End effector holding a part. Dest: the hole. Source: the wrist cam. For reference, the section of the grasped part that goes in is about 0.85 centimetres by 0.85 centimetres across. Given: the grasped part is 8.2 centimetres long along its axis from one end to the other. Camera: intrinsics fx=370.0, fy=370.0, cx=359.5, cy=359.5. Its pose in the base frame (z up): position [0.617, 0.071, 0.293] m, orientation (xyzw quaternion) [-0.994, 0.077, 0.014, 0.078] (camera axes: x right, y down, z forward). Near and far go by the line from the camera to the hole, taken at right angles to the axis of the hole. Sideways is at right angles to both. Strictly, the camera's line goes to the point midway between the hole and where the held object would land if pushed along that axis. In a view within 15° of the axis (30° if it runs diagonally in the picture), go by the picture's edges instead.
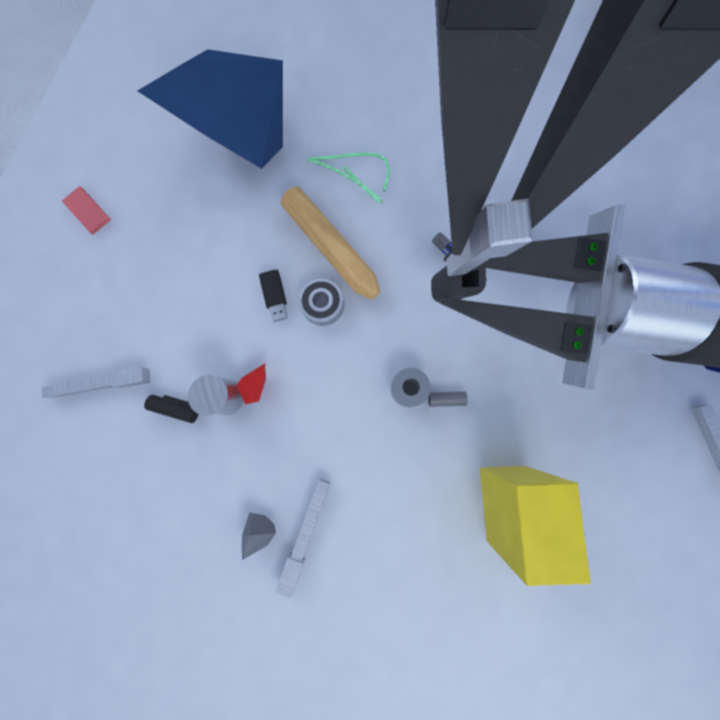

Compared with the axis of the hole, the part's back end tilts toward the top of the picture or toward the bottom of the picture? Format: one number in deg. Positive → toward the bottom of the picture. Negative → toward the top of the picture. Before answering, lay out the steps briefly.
Tip at [455, 266]
50 mm back along its center line: [481, 245]
If it were straight, that would be at [486, 246]
The difference has a component of 3.0 px toward the top of the picture
At about 2.72 px/mm, that's 3.0 / 2.72 = 1.1 mm
Its back end leans asin(1.1 / 50) = 1° that way, so its tip points toward the bottom of the picture
Answer: -1
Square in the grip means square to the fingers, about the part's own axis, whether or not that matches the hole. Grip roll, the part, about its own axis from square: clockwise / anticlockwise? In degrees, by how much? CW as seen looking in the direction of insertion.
7° anticlockwise
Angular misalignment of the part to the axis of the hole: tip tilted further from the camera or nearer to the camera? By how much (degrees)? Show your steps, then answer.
If it were straight, the part would be seen about 15° from end-on
It's seen about 13° from end-on
Its back end leans 15 - 13 = 2° nearer to the camera, so its tip points further from the camera
Answer: 2° further
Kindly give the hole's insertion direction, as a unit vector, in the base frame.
[0.03, 0.25, -0.97]
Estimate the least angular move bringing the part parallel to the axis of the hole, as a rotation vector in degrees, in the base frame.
[1, 2, 1]
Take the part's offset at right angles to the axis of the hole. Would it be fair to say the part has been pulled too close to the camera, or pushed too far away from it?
pulled
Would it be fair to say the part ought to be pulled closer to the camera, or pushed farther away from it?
pushed
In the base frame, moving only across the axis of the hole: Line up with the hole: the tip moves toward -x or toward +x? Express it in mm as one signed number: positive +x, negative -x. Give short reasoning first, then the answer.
Move toward the bottom of the picture ≈ 8.8 mm, along [0.33, -0.92, -0.23]
Move further from the camera ≈ 3.9 mm, along [0.94, 0.32, 0.11]
x: 8.8 × 0.33 + 3.9 × 0.94 = 6.6 mm
Answer: +6.6
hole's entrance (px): [470, 278]
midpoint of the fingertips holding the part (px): [475, 251]
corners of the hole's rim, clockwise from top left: [461, 270], [478, 269], [479, 286], [462, 287]
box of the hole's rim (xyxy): [461, 269, 479, 287]
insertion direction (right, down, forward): [0.03, -0.10, 0.99]
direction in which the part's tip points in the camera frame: [0.07, -0.10, 0.99]
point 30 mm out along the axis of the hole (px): [489, 270]
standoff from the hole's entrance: 0.6 mm
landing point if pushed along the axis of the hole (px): [455, 266]
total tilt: 2°
